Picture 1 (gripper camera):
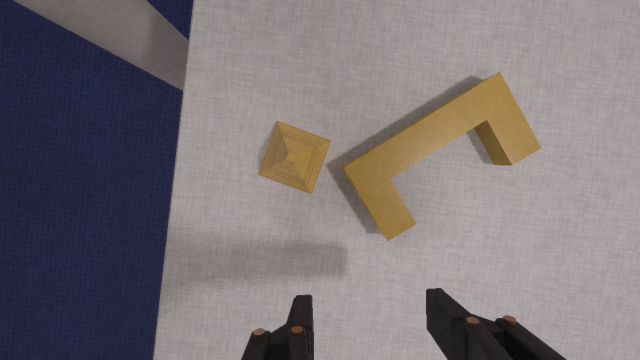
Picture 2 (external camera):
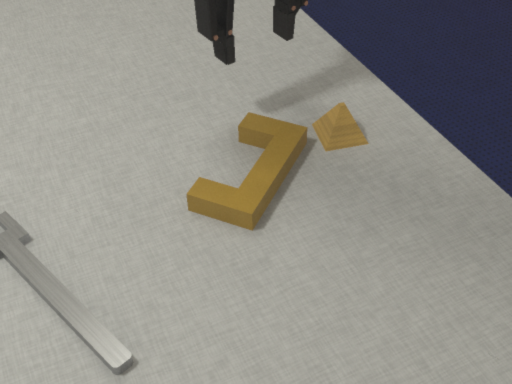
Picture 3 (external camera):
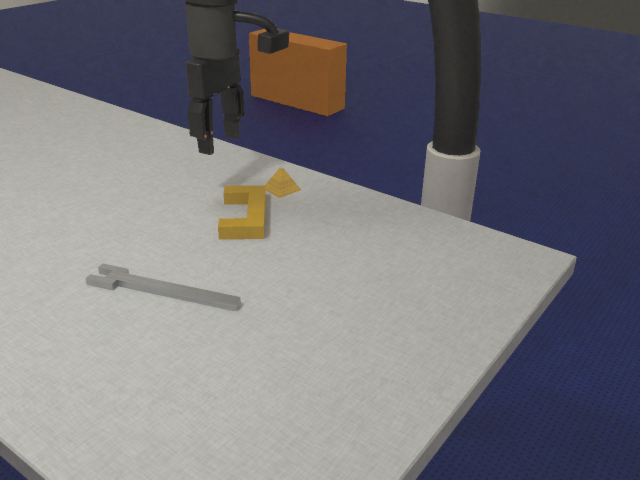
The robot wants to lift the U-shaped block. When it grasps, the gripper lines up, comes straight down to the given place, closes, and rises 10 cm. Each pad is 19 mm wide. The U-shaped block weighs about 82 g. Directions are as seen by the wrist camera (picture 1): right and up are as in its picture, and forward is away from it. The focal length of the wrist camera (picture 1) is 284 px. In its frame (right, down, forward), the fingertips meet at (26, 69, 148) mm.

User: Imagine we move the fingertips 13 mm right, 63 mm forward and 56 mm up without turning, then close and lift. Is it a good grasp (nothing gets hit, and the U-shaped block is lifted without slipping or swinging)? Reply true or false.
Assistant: true

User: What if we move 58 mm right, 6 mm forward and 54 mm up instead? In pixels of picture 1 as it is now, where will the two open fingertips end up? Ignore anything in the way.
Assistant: (421, 210) and (528, 205)

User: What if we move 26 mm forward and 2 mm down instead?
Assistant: (314, 298) and (409, 293)

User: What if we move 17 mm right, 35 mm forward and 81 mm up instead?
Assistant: (340, 162) and (431, 158)

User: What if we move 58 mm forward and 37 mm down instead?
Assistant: (315, 328) and (396, 323)

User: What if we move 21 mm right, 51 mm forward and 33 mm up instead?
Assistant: (344, 233) and (427, 229)

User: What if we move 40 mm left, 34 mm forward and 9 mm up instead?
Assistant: (252, 275) and (344, 271)

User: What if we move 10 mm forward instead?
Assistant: (313, 306) and (419, 301)

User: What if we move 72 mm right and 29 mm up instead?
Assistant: (451, 259) and (563, 254)
